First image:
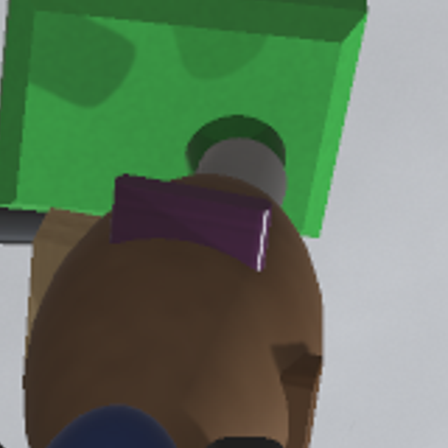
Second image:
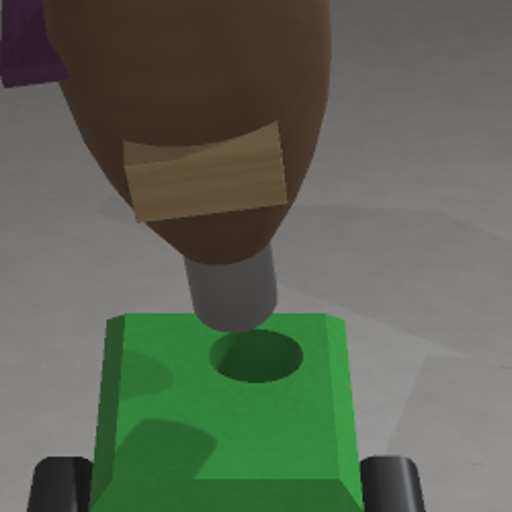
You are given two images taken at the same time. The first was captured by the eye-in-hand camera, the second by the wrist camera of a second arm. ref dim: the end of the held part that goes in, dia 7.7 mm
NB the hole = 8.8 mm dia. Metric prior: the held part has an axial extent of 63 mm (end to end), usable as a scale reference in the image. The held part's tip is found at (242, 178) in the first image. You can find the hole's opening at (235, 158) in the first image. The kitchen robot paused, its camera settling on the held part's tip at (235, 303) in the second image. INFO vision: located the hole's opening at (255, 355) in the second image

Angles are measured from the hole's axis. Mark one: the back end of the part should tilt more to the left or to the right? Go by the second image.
right
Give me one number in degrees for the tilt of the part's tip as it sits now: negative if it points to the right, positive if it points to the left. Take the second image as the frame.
-7°
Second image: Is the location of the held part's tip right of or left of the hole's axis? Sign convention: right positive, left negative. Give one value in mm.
-2
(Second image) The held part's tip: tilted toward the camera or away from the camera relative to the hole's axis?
Away
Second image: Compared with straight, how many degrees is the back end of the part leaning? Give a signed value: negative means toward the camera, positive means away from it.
-13°
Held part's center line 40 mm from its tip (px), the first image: (149, 426)
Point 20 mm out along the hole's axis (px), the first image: (244, 301)
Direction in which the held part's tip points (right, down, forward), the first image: [0.19, -0.59, 0.78]
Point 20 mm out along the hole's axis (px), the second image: (257, 157)
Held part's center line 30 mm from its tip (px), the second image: (189, 24)
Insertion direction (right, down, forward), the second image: [-0.01, 0.76, 0.65]
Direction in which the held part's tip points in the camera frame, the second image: [0.10, 0.59, 0.80]
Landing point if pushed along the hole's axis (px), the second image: (235, 354)
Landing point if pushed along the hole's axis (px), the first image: (239, 141)
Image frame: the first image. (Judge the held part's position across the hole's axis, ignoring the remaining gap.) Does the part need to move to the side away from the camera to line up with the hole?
Yes
